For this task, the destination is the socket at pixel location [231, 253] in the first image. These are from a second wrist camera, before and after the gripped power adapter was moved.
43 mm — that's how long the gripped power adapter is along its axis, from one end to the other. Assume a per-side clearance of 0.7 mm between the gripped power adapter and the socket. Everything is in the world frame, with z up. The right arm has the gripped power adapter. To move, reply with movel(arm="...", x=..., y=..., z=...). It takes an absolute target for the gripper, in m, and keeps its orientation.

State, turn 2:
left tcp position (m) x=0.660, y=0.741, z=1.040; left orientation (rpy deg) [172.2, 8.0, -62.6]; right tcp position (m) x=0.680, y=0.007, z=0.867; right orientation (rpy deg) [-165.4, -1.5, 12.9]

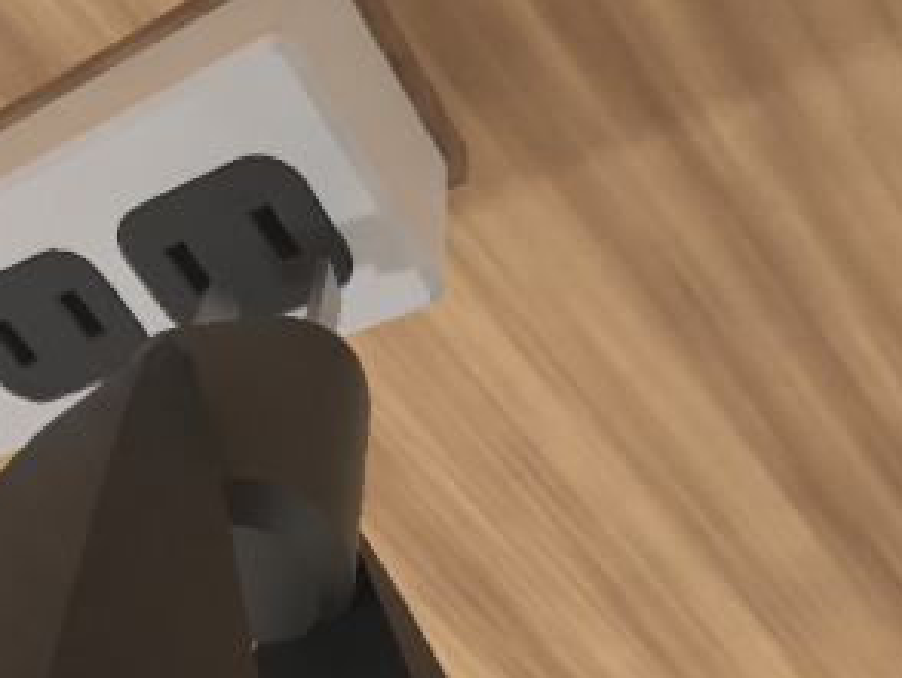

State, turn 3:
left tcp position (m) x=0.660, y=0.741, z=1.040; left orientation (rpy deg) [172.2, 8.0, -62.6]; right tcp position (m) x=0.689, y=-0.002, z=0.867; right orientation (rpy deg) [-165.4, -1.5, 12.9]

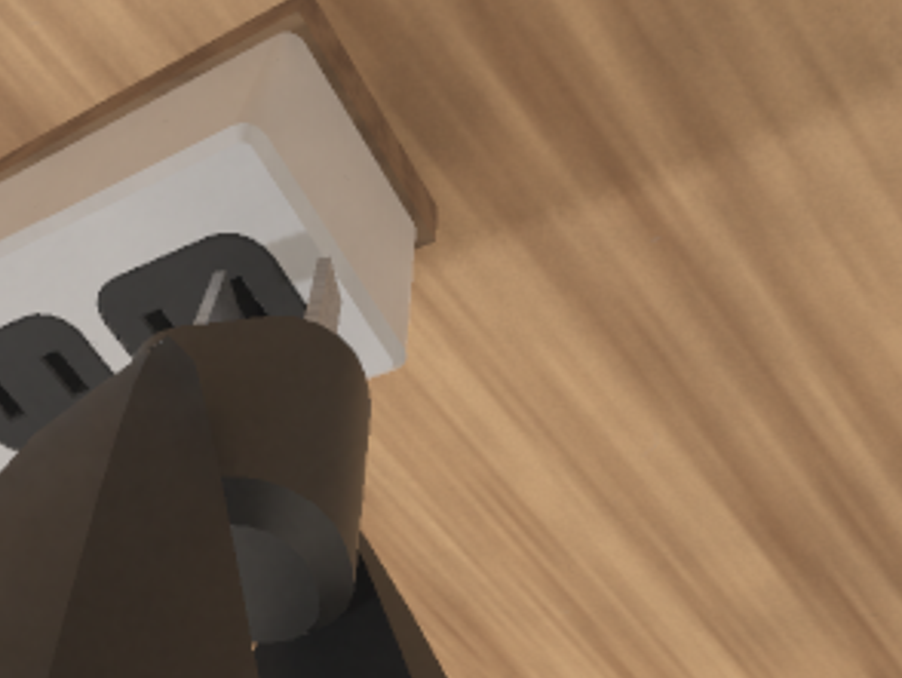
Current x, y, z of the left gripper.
x=0.660, y=0.741, z=1.040
